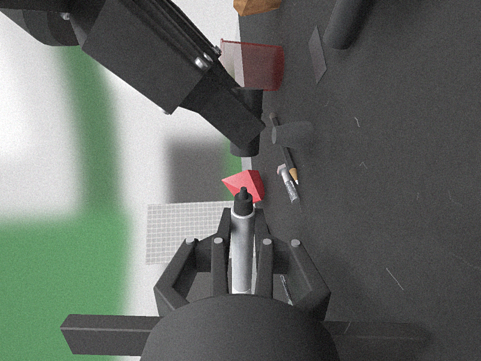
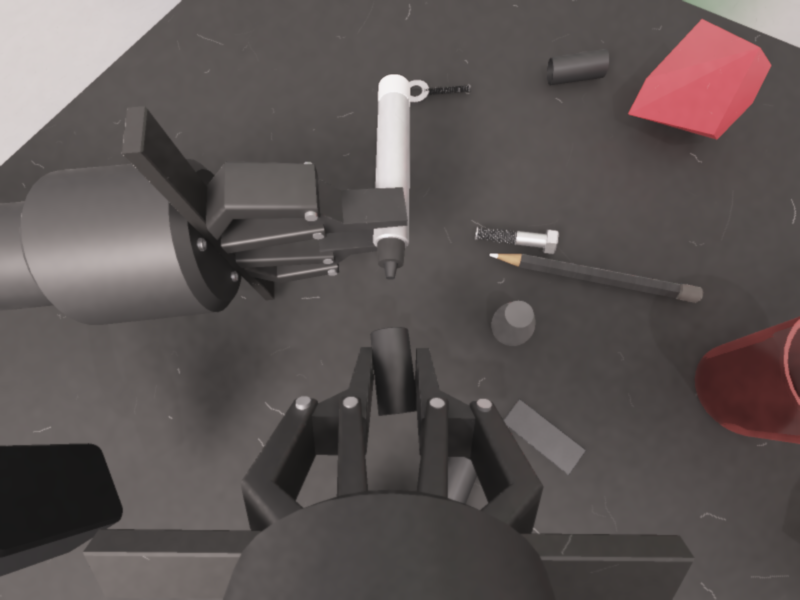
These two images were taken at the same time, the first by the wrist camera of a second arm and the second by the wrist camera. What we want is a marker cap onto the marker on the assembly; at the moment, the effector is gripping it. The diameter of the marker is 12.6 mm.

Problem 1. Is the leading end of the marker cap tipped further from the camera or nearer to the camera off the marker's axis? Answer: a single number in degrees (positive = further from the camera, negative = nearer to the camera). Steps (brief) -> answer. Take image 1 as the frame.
Leading end at (244, 152)
30 mm back along its center line: (246, 94)
If it were straight, that would be at (245, 96)
The difference has a component of 2.0 px further from the camera
At about 0.51 px/mm, that's 2.0 / 0.51 = 3.9 mm
Its back end leans asin(3.9 / 30) = 7° that way, so its leading end points nearer to the camera
=> -7
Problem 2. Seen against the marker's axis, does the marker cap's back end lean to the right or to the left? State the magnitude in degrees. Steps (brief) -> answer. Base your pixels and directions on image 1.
Leading end at (244, 152)
30 mm back along its center line: (246, 94)
If it were straight, that would be at (245, 96)
The difference has a component of 1.4 px to the right
At about 2.06 px/mm, that's 1.4 / 2.06 = 0.7 mm
Its back end leans asin(0.7 / 30) = 1° that way, so its leading end points to the left
=> 1 degree right
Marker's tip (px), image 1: (243, 188)
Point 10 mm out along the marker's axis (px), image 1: (243, 174)
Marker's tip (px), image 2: (390, 278)
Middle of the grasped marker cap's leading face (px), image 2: (389, 331)
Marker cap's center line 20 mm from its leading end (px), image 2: (394, 380)
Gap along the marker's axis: 24.0 mm
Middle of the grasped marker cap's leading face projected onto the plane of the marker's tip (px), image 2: (390, 278)
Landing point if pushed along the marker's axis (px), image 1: (243, 188)
